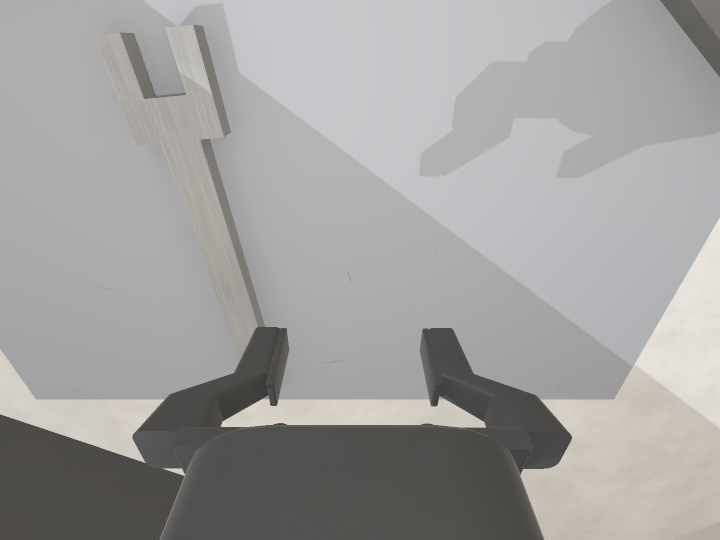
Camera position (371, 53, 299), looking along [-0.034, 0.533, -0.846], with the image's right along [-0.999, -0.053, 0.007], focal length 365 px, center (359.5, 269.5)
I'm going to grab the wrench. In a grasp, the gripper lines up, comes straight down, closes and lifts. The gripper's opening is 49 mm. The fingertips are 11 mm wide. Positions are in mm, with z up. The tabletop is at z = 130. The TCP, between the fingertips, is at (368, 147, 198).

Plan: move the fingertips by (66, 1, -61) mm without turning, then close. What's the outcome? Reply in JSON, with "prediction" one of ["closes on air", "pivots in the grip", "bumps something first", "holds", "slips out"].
{"prediction": "holds"}

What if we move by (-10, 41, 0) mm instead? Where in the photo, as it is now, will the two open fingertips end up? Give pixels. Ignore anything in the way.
(316, 410) and (430, 410)

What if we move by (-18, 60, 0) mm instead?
(335, 436) and (441, 437)

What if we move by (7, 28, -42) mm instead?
(290, 322) and (387, 322)

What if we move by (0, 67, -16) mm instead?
(300, 415) and (397, 415)
